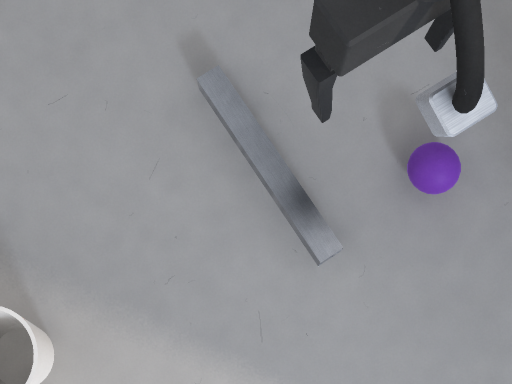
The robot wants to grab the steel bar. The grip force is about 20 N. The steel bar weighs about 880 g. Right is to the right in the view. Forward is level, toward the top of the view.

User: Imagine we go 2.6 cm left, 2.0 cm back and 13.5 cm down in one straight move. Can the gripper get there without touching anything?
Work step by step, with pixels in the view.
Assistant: Path of the gripper's tip: (377, 77) to (323, 155)
Height above the table: 14.1 cm to 0.6 cm
After 12.0 cm, a finger hits the steel bar at (282, 168).
Answer: No.
